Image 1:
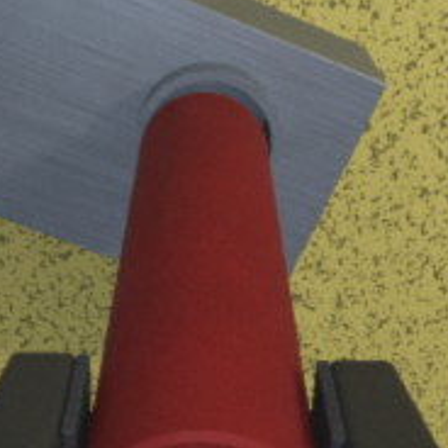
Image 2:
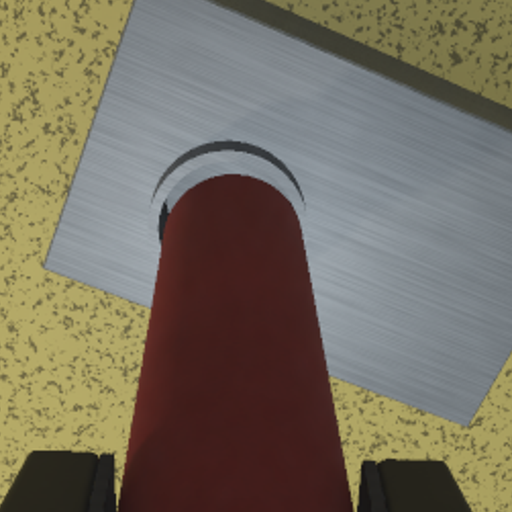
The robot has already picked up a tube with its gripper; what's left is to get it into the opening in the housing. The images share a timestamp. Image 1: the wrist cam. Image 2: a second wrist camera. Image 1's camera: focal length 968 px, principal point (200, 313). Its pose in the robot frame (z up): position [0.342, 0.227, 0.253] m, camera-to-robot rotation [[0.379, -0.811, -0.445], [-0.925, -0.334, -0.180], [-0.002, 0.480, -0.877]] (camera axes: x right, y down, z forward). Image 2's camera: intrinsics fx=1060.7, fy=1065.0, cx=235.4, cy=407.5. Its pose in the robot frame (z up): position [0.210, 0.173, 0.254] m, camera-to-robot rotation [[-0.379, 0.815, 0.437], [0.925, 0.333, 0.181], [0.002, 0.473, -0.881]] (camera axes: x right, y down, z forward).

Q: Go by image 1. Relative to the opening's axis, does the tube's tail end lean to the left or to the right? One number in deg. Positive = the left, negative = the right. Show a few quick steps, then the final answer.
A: Tip at (203, 154)
50 mm back along its center line: (202, 253)
If it were straight, that would be at (203, 252)
The difference has a component of 0.9 px to the left
At about 5.78 px/mm, that's 0.9 / 5.78 = 0.2 mm
Its tail end leans asin(0.2 / 50) = 0° that way
=> 0

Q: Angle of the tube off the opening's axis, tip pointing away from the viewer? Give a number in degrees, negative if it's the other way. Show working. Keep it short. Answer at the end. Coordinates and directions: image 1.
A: If it were straight, the tube would be seen about 19° from end-on
It's seen about 20° from end-on
Its tail end leans 20 - 19 = 1° away from the viewer, so its tip points toward the viewer
=> -1
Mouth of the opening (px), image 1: (208, 144)
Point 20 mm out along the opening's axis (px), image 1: (208, 175)
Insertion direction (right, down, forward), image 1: [0.00, -0.48, 0.88]
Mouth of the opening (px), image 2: (227, 230)
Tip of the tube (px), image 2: (233, 242)
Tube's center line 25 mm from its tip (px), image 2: (233, 289)
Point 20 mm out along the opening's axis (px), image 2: (227, 265)
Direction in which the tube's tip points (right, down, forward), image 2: [-0.01, -0.47, 0.88]
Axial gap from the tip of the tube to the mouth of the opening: 7.3 mm
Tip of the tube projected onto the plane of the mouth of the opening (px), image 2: (233, 230)
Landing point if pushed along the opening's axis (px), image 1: (203, 143)
